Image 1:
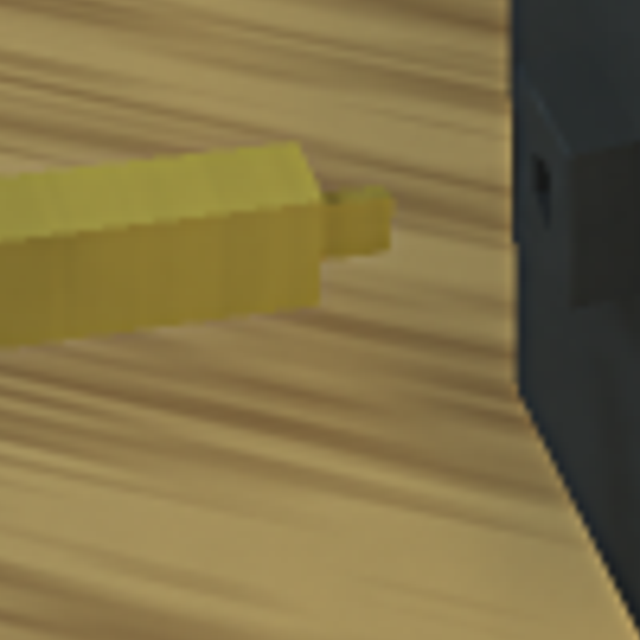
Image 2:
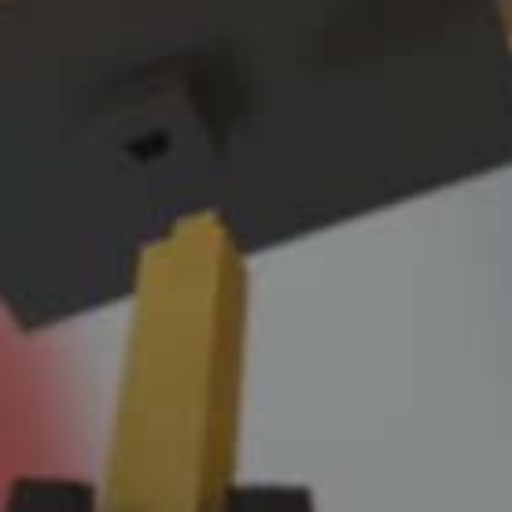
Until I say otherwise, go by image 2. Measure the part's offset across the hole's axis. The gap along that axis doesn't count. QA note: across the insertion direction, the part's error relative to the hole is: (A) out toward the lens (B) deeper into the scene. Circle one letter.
B
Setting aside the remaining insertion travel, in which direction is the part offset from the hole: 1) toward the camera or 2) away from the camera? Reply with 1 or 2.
2
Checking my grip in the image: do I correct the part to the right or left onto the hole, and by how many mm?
Left, 7 mm
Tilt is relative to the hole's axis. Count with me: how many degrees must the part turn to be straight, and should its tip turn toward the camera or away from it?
3.1 degrees, away from the camera.
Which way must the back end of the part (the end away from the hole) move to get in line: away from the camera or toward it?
Toward it
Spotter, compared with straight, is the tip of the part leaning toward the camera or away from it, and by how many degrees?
Toward the camera, 3.1°
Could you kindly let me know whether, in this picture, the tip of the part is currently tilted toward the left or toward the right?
The tip is tilted toward the right.
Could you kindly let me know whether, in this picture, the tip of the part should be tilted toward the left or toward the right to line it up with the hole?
The tip should be tilted toward the left.
